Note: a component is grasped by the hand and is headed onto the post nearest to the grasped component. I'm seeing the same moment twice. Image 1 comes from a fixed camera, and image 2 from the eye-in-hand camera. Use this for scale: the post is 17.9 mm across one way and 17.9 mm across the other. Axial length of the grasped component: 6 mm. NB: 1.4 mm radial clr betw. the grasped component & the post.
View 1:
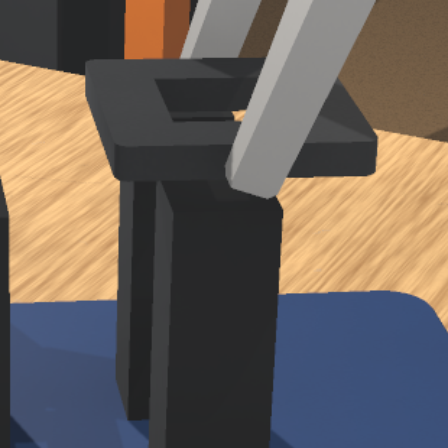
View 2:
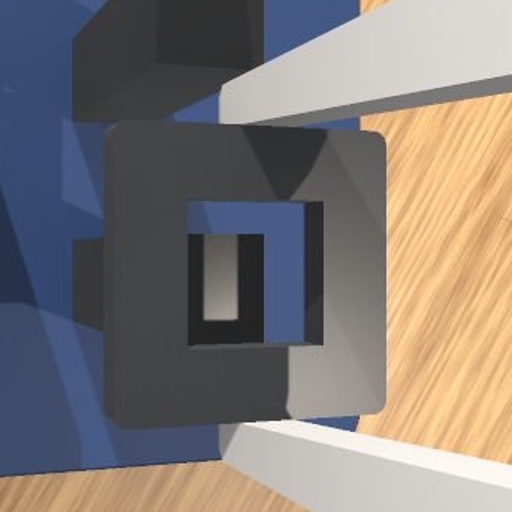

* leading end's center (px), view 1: (224, 132)
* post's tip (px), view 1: (219, 190)
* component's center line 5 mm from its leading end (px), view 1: (226, 103)
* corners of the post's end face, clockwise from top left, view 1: (156, 171), (262, 169), (283, 209), (173, 212)
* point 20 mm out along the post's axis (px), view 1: (224, 73)
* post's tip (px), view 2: (210, 291)
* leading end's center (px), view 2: (240, 272)
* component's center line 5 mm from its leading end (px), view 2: (254, 273)
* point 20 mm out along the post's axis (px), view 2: (265, 297)
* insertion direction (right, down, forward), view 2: [-0.30, 0.00, 0.95]
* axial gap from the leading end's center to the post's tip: 9 mm
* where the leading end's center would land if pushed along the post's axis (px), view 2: (217, 271)
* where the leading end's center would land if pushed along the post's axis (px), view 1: (222, 183)
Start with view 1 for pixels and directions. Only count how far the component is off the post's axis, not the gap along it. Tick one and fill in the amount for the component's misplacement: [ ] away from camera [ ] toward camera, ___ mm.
Away from camera, 3 mm
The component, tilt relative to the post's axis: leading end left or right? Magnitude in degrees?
0.0°
